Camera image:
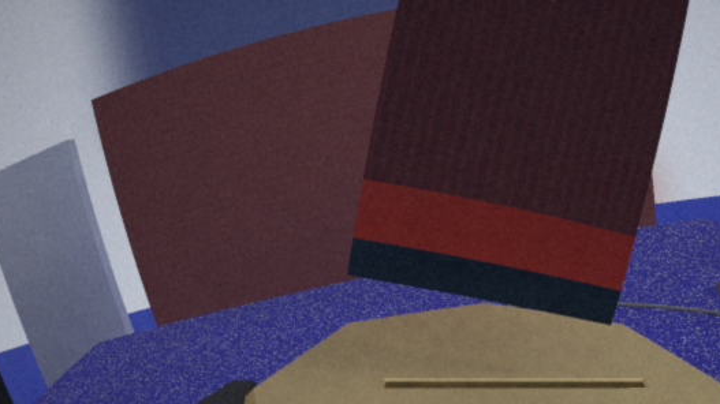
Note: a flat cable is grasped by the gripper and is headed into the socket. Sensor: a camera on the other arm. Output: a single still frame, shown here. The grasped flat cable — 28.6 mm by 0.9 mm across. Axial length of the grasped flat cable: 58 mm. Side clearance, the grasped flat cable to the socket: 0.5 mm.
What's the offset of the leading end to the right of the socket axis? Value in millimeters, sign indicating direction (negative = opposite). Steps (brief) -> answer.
Leading end at [483, 298], socket at [517, 383]
Gap along the axis ≈ 9.8 mm
Pushed straight in, it lands at [480, 381]
Its miss has a component of 37.0 px to the left
Scale that way ≈ 8.98 px/mm
Offset = 37.0 / 8.98 = 4.1 mm
So: -4.1
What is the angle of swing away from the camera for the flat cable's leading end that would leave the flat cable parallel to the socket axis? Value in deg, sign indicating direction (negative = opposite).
6
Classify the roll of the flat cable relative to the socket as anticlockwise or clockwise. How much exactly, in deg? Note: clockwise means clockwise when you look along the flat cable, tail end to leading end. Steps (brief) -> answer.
Across its leading end, its midline runs from [350, 274] to [607, 323]
Matched to the socket, that would run from [351, 274] to [607, 324]
So it's rolled about 1° anticlockwise
So: Anticlockwise, 1 degree
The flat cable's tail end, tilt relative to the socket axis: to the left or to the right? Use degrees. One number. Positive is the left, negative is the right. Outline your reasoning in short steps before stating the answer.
Leading end at [483, 298]
30 mm back along its center line: [545, 16]
If it were straight, that would be at [487, 4]
The difference has a component of 59.0 px to the right
At about 10.42 px/mm, that's 59.0 / 10.42 = 5.7 mm
Its tail end leans asin(5.7 / 30) = 11° that way, so its leading end points to the left
So: -11
